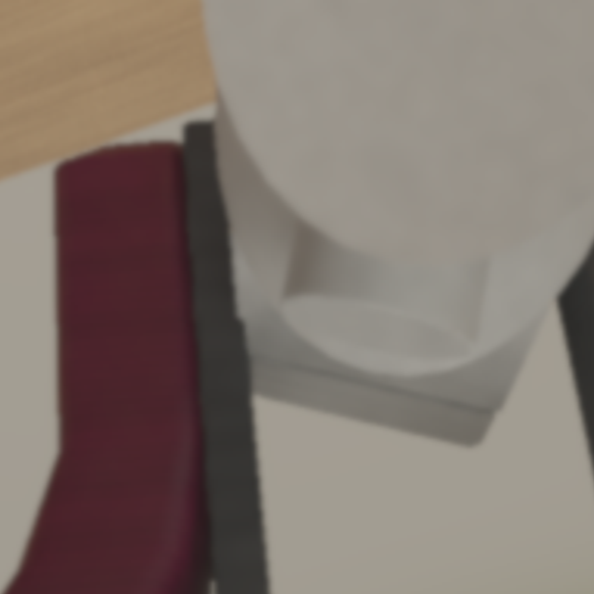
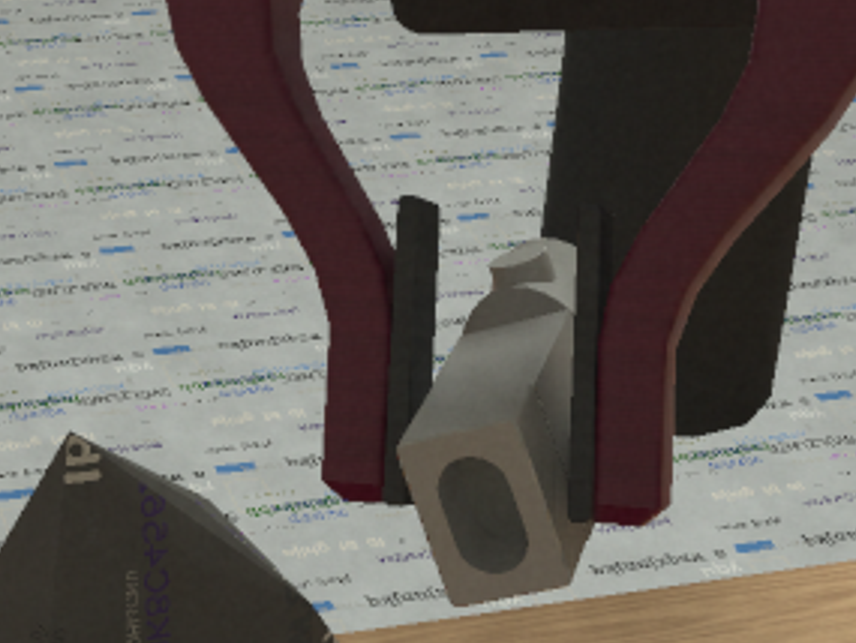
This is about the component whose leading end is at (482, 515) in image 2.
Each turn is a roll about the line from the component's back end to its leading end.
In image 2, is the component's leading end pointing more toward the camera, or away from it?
toward
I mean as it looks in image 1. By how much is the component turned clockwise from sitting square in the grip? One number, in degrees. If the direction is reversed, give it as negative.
18
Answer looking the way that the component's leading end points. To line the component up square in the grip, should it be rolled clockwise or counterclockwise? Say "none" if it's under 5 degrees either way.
counterclockwise
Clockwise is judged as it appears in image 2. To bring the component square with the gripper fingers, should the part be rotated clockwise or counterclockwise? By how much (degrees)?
clockwise, 18 degrees
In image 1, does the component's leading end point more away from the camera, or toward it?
away
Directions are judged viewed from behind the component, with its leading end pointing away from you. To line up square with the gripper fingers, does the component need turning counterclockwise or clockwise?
counterclockwise
